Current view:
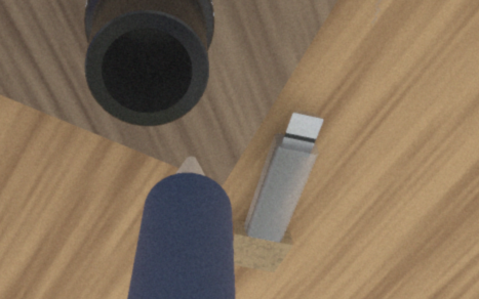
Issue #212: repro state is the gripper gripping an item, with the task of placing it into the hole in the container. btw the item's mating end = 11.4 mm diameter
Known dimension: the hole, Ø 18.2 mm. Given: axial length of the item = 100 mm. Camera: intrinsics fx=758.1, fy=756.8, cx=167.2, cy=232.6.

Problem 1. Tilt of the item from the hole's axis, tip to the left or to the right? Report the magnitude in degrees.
right, 3.1°
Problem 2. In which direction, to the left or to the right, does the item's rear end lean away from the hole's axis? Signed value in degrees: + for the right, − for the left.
-3.1
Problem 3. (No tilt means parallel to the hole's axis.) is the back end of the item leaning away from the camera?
no
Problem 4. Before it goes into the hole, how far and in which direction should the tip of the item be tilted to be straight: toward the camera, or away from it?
6.8° toward the camera
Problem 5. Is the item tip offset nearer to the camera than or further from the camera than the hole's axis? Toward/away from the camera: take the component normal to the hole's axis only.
further
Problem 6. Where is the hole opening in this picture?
(147, 72)
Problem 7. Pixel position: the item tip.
(191, 161)
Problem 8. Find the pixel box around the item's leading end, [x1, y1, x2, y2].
[185, 156, 196, 166]
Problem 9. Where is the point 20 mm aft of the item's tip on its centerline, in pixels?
(188, 207)
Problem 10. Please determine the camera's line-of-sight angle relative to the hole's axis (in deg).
24.3°
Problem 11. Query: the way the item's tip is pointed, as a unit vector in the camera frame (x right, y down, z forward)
[0.06, -0.49, 0.87]
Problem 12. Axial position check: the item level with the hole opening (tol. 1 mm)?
no
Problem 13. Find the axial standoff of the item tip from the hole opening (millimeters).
10.5 mm
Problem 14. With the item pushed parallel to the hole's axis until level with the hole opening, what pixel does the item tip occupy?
(189, 136)
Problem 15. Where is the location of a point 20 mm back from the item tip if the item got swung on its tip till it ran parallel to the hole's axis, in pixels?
(194, 218)
